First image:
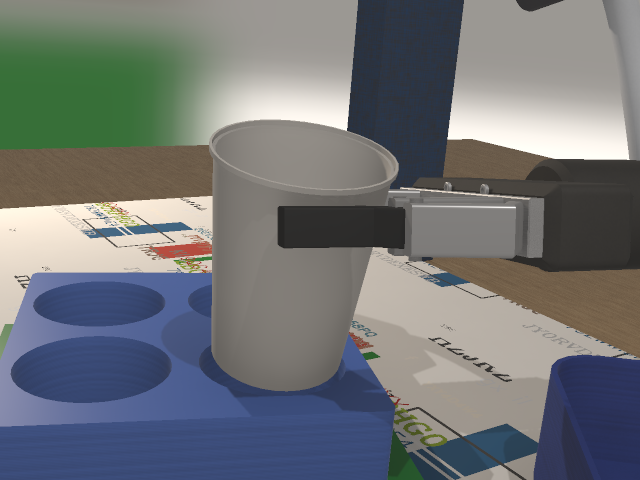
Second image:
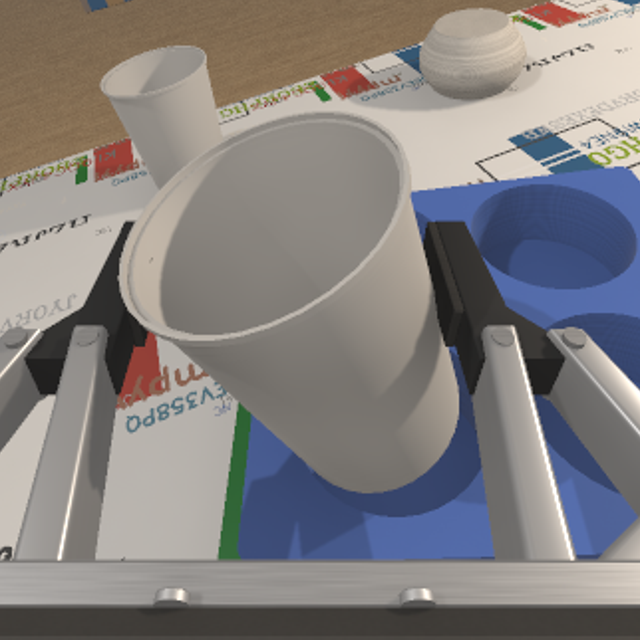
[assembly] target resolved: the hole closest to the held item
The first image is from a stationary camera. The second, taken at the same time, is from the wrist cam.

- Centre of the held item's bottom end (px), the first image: [276, 350]
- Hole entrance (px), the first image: [272, 362]
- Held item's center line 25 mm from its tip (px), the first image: [283, 300]
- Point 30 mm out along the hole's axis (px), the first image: [277, 296]
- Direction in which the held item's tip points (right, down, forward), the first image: [-0.14, 0.89, 0.44]
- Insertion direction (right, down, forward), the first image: [-0.08, 0.96, 0.27]
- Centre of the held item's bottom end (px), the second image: [372, 400]
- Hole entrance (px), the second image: [389, 410]
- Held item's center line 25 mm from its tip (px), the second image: [347, 358]
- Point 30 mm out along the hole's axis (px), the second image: [380, 356]
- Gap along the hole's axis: 7.4 mm
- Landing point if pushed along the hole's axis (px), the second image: [374, 412]
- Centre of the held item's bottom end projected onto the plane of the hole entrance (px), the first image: [275, 366]
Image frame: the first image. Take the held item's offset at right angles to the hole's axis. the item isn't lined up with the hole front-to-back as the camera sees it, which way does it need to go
back, away from the camera
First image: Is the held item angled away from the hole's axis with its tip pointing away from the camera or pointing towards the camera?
Away
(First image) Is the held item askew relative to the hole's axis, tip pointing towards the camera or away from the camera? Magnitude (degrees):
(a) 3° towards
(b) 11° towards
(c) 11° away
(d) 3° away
c
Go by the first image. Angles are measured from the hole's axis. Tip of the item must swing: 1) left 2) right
2
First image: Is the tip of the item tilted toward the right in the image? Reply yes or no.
no
